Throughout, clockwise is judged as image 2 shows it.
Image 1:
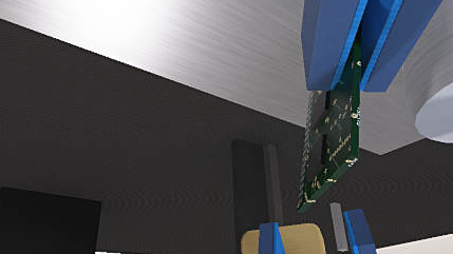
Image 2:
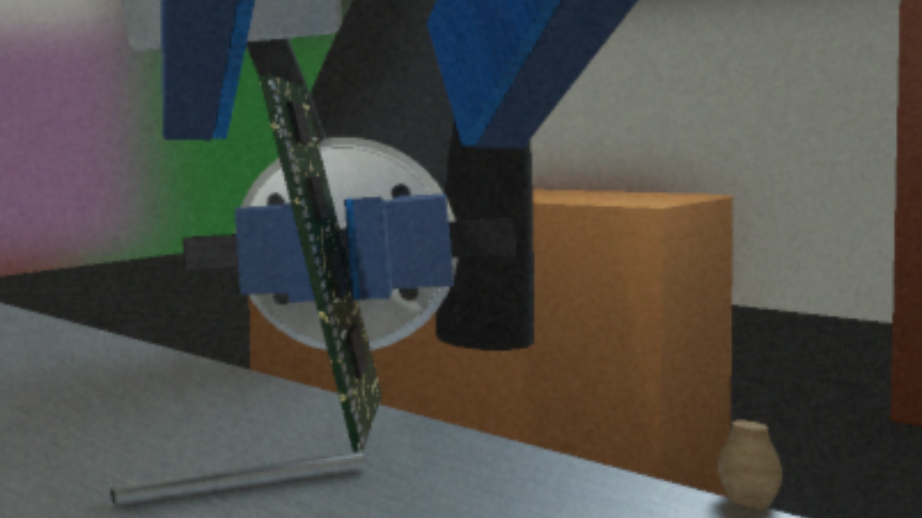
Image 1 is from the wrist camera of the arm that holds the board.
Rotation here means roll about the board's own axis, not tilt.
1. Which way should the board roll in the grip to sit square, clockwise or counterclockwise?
Clockwise

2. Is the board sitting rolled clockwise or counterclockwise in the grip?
Counterclockwise
